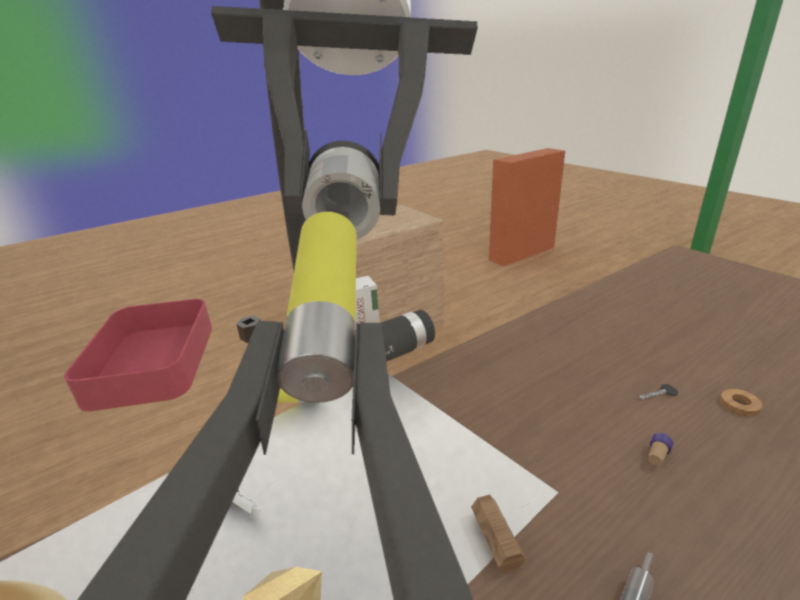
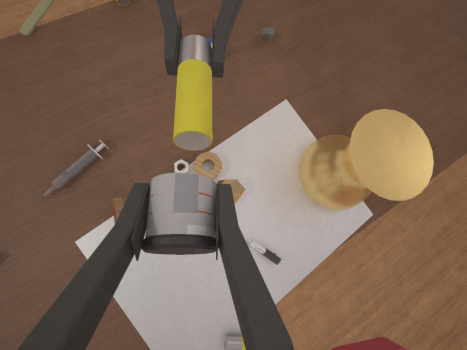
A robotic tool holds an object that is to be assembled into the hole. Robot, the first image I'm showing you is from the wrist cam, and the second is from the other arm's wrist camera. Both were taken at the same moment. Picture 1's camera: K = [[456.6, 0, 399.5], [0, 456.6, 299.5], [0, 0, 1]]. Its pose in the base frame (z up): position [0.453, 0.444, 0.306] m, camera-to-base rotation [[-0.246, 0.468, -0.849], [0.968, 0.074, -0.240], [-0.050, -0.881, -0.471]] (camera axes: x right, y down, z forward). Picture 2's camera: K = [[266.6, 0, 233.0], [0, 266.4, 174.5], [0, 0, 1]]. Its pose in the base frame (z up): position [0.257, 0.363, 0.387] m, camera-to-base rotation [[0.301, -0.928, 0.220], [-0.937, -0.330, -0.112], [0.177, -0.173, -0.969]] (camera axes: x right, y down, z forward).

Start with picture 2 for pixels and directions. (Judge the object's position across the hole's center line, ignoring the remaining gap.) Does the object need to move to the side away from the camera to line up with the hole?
Yes
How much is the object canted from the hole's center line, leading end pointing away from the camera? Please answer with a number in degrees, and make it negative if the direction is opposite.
-3
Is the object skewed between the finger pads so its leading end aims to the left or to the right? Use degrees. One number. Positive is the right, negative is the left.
1
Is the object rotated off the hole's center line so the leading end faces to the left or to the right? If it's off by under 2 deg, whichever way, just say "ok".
ok
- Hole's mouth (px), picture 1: (341,209)
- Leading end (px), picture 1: (329,235)
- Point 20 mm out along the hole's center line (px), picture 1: (339,233)
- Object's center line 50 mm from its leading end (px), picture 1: (320,327)
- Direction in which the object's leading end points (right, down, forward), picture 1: [-0.07, -0.67, 0.74]
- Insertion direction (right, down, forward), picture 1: [-0.05, -0.63, 0.77]
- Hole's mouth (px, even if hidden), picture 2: (184,184)
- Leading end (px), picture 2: (192,141)
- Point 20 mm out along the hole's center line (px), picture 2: (186,149)
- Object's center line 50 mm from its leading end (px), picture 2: (194,71)
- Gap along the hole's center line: 24.0 mm
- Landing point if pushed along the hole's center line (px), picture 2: (191,183)
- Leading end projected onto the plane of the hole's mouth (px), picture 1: (332,205)
